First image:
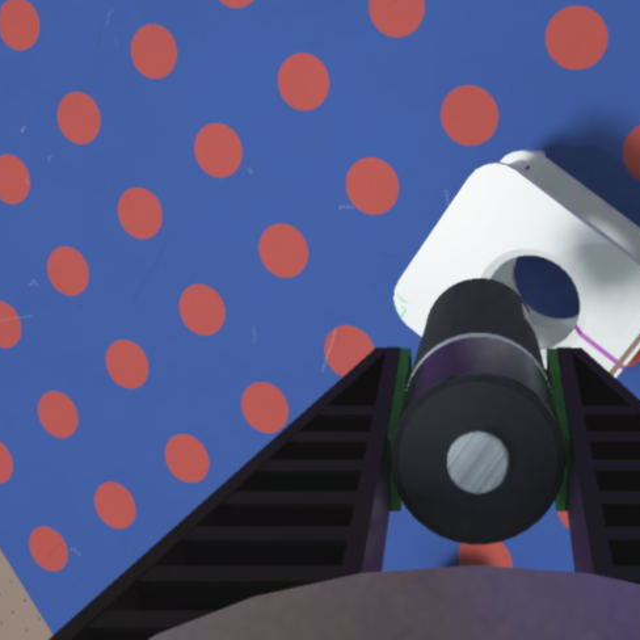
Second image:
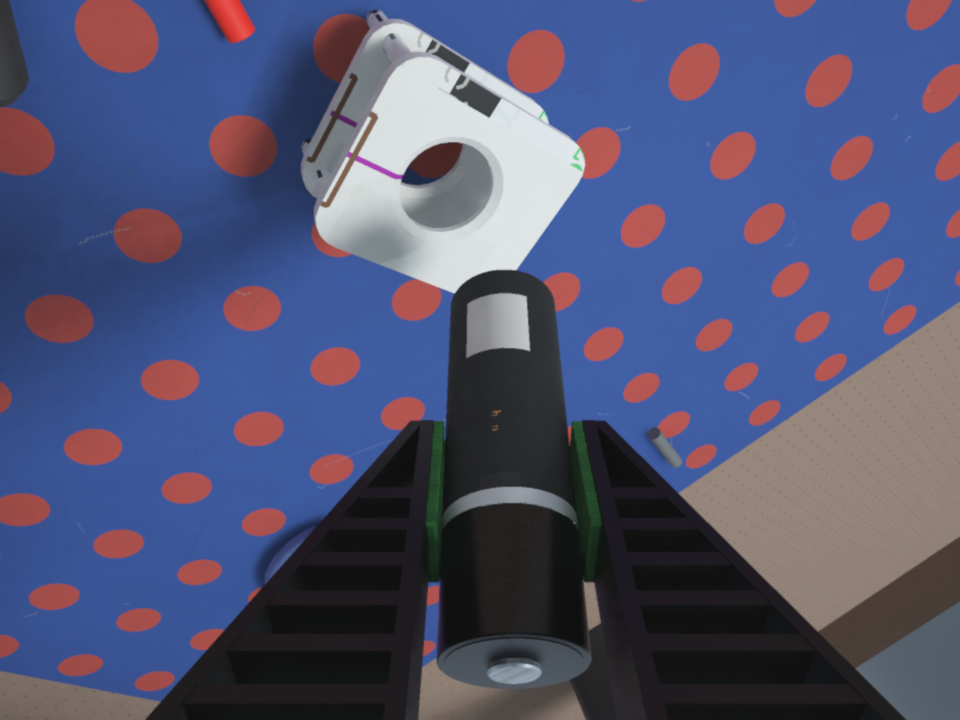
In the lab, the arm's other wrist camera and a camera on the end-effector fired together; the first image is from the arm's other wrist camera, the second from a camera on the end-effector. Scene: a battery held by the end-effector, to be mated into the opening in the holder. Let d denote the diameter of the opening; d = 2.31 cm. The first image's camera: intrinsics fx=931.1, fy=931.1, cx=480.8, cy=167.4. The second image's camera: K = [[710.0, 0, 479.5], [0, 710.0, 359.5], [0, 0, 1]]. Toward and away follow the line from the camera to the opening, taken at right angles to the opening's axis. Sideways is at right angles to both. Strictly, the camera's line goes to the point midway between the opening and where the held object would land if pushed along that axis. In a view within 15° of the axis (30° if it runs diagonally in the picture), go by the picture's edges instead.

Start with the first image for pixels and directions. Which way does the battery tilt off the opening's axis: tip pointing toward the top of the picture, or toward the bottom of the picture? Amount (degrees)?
6 degrees down

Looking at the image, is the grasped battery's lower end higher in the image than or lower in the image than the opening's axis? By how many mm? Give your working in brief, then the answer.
Tip at (479, 331), opening at (530, 304)
Gap along the axis ≈ 38.6 mm
Pushed straight in, it lands at (530, 280)
Its miss has a component of 24.6 px toward the top of the picture
Scale that way ≈ 4.15 px/mm
Offset = 24.6 / 4.15 = 5.9 mm
=> 5.9 mm higher
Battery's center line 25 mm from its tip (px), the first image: (479, 363)
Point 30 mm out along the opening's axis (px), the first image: (492, 346)
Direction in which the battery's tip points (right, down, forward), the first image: [0.00, -0.04, 1.00]
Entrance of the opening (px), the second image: (449, 192)
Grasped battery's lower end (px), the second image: (502, 307)
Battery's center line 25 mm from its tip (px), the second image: (505, 404)
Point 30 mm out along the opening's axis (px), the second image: (489, 260)
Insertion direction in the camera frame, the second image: [-0.31, -0.63, 0.71]
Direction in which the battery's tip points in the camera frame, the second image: [0.00, -0.74, 0.67]
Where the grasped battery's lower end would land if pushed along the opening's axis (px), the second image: (449, 214)
